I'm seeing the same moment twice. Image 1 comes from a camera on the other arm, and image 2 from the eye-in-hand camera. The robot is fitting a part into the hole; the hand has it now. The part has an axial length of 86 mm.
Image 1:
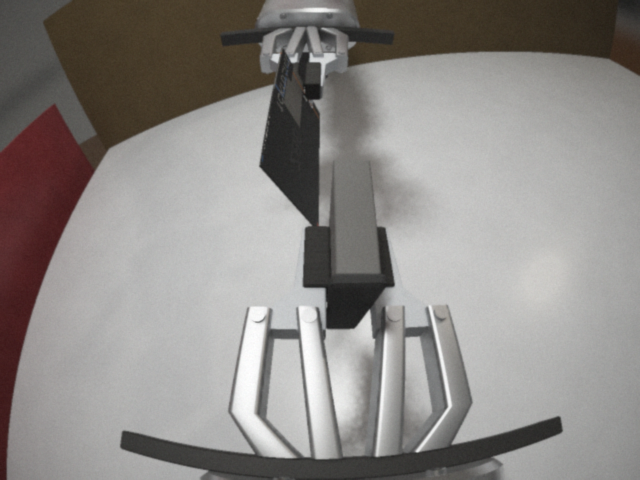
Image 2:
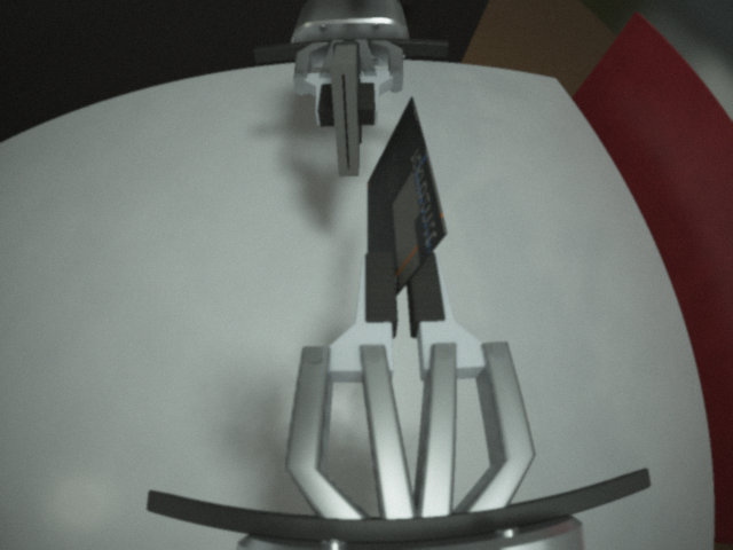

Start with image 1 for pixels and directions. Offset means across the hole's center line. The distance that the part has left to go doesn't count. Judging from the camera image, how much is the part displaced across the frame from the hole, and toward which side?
20.2 mm toward the left
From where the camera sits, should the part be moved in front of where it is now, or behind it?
in front
